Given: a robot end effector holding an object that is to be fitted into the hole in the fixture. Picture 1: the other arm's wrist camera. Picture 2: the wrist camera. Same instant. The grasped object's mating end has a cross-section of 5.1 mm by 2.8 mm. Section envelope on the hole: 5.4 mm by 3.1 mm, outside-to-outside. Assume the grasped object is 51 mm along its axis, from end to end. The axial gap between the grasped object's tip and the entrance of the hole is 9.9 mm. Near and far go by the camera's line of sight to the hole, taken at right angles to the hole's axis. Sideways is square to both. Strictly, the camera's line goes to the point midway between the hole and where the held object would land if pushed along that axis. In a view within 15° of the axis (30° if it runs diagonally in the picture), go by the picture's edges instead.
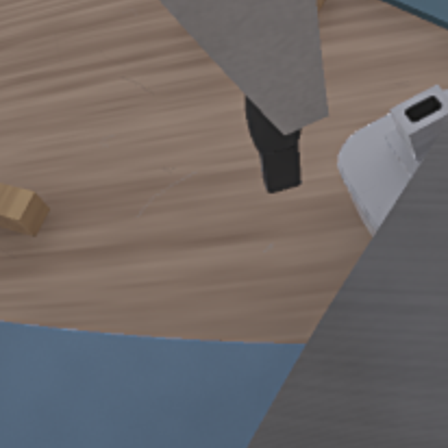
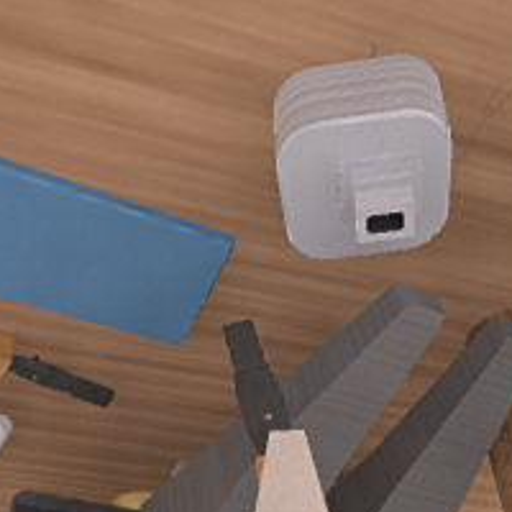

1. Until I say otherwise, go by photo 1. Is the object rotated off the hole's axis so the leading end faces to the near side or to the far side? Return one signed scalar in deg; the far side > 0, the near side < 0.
8
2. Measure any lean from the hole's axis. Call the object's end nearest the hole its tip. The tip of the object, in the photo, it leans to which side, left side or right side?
left
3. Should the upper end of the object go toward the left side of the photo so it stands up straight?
Yes
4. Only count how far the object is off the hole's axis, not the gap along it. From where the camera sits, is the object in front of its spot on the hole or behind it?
in front
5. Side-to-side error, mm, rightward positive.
-23.5 mm
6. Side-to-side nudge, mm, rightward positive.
23.5 mm
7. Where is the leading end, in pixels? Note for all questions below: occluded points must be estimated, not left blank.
(282, 182)
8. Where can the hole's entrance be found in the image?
(423, 109)
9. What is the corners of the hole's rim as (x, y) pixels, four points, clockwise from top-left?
(404, 110), (433, 95), (442, 107), (413, 122)
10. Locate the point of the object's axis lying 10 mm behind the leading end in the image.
(277, 138)
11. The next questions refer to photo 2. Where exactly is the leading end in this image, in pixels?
(237, 326)
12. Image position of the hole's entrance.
(385, 223)
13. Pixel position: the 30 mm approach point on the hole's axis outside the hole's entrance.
(407, 374)
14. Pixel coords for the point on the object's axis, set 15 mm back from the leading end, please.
(262, 405)
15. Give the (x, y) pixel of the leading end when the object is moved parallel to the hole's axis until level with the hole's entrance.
(236, 282)
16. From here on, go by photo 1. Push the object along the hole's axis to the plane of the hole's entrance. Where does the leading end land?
(304, 221)
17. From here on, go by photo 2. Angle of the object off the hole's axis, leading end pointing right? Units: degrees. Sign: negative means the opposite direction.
-13
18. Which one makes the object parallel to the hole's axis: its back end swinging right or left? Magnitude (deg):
Left, 13°
